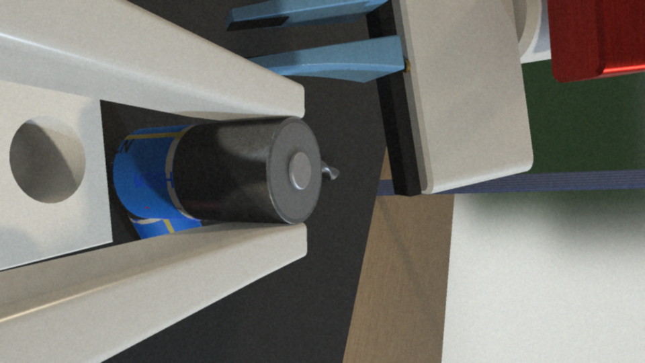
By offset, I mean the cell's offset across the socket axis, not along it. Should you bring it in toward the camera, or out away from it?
In toward the camera

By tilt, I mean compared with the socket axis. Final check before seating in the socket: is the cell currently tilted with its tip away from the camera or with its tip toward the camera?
It is tilted with its tip 6° away from the camera.

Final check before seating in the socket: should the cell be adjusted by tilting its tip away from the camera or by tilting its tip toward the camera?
It should be adjusted by tilting its tip 6° toward the camera.

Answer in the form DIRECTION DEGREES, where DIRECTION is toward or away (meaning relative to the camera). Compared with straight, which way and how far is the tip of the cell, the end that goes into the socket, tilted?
away 6

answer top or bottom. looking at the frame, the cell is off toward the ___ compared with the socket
bottom
